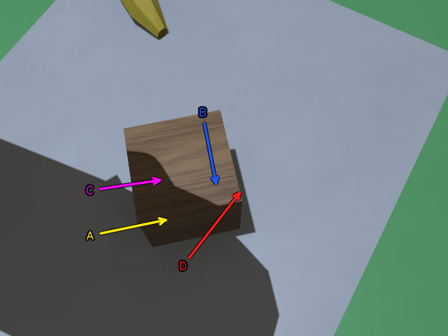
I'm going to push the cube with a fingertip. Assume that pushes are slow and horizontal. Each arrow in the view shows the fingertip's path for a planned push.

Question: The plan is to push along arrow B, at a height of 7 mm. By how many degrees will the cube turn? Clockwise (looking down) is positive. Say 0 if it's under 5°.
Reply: 35
